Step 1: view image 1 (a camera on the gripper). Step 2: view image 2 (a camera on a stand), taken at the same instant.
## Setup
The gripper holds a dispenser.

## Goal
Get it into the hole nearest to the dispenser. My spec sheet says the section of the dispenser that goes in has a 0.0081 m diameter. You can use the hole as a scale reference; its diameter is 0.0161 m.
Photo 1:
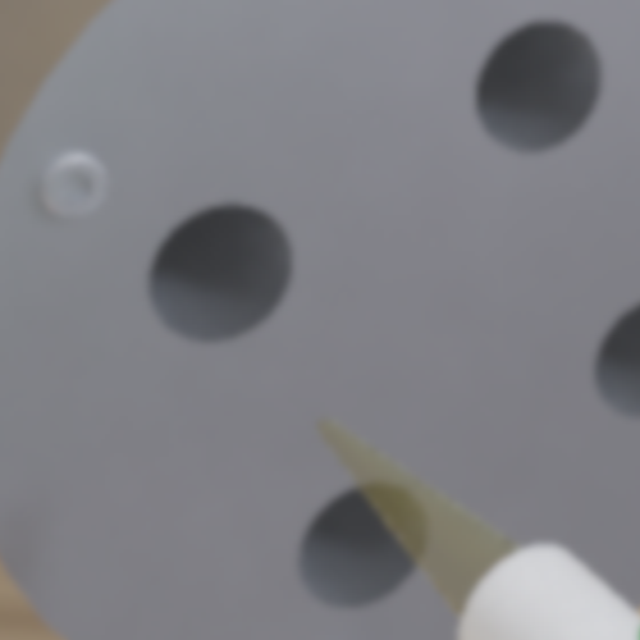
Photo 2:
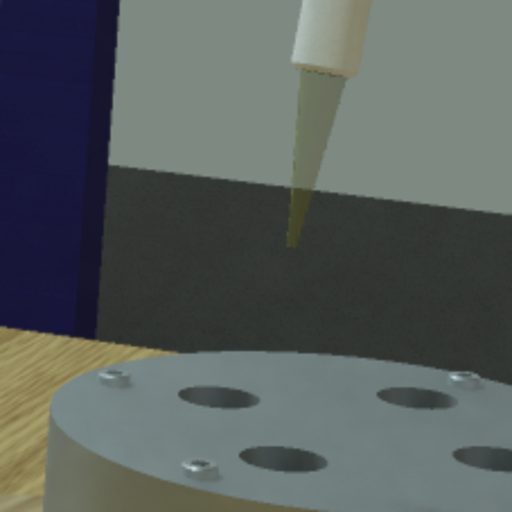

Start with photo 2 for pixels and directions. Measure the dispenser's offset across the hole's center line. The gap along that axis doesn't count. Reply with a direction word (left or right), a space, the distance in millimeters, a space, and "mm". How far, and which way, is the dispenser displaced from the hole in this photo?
left 2 mm
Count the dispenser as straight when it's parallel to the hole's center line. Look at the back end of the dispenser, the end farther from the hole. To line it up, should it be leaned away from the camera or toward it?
Toward it
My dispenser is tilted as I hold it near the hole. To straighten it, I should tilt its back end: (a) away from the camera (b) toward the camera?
b
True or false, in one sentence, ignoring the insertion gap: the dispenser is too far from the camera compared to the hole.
False, it is not too far from the camera.
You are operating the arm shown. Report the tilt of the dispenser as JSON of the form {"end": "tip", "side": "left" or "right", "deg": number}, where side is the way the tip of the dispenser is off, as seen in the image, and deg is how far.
{"end": "tip", "side": "left", "deg": 6}
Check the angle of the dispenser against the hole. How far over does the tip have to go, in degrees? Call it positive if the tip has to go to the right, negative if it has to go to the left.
+6°
